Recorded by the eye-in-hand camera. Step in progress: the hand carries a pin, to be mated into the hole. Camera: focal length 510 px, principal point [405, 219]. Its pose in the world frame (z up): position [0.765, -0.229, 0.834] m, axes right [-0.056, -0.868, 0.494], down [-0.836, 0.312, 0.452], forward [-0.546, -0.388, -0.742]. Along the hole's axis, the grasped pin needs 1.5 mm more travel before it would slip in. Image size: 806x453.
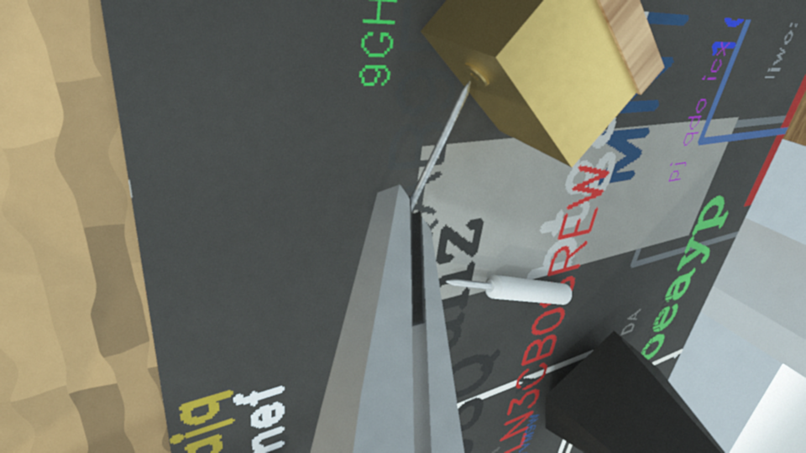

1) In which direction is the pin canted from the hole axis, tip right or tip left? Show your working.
Tip at [470, 81]
30 mm back along its center line: [417, 191]
If it were straight, that would be at [390, 176]
The difference has a component of 31.0 px right
At about 4.01 px/mm, that's 31.0 / 4.01 = 7.7 mm
Its rear end leans asin(7.7 / 30) = 15° that way, so its tip points left
=> Left

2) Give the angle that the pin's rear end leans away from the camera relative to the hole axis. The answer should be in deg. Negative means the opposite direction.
11

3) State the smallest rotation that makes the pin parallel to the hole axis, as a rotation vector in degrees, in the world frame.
[0, 0, -19]

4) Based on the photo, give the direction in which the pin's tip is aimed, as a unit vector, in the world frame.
[0.84, -0.54, -0.01]

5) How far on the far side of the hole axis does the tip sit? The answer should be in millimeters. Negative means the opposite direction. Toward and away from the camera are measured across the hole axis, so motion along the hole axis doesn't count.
-0.1

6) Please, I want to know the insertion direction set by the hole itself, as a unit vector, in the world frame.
[0.62, -0.78, 0.00]
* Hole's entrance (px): [474, 76]
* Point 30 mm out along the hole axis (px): [394, 171]
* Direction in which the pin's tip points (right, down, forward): [0.42, -0.87, -0.24]
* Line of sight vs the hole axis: 75 deg
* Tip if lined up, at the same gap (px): [470, 81]
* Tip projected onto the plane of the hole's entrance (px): [474, 76]
